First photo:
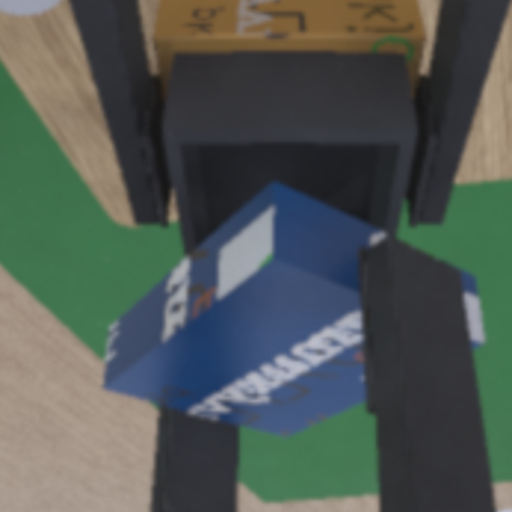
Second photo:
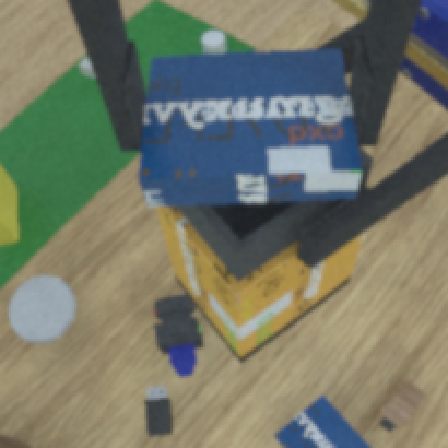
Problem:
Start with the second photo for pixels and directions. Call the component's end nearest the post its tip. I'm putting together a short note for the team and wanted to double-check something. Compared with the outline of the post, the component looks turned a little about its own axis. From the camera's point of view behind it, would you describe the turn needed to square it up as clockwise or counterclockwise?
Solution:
Counterclockwise
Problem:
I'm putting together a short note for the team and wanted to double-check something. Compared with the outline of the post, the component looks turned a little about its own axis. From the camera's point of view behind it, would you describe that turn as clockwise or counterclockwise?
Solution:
Clockwise
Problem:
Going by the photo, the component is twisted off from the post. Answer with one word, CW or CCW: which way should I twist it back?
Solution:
CCW
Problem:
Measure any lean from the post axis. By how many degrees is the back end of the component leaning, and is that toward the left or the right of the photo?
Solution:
2°, toward the left.
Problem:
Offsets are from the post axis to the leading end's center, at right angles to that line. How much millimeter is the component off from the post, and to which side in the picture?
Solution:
5.1 mm to the left
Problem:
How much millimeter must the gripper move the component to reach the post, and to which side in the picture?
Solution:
5.1 mm to the right
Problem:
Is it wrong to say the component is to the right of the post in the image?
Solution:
Yes
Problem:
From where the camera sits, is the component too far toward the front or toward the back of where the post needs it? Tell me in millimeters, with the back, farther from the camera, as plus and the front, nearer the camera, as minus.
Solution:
-2.2 mm
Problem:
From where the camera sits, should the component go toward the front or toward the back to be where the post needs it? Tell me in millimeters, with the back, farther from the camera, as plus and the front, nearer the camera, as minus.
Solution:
+2.2 mm
